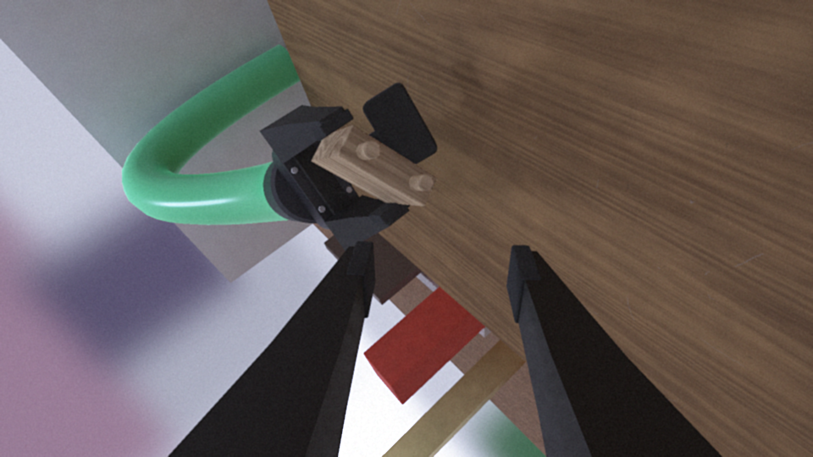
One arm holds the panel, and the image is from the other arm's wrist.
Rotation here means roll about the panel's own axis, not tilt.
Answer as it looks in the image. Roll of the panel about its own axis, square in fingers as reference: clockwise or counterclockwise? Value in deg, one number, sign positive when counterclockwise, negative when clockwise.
+28
